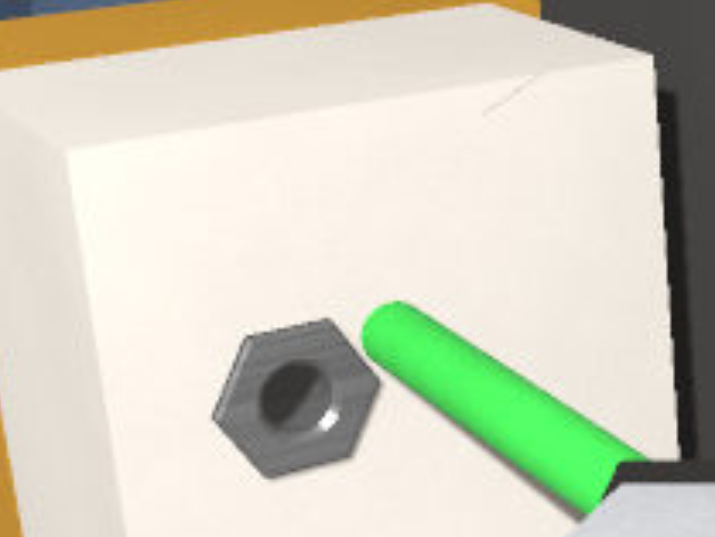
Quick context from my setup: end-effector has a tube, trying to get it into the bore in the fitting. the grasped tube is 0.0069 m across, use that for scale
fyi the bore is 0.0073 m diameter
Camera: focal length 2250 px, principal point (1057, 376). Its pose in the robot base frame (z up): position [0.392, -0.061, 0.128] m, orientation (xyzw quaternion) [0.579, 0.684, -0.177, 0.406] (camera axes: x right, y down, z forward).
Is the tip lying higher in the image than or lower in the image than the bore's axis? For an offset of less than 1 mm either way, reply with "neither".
Higher
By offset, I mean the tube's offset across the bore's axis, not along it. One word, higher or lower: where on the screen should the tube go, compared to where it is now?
lower
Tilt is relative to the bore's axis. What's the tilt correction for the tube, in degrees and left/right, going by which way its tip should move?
4° left
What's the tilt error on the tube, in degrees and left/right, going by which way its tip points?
4° right
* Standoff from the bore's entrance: 1.3 mm
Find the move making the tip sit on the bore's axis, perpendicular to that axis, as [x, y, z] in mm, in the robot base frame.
[5.1, 0.0, 9.9]
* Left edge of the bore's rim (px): (265, 409)
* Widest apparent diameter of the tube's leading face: 69 px
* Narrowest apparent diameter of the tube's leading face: 62 px
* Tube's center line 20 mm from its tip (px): (472, 387)
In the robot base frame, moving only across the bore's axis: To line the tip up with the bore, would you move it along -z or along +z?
+z
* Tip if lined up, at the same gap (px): (305, 404)
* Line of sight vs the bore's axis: 28°
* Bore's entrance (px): (300, 400)
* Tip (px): (394, 334)
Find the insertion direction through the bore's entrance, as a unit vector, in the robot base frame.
[0.00, -1.00, 0.00]
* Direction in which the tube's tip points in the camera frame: [-0.59, -0.27, 0.76]
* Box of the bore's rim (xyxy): [264, 365, 335, 435]
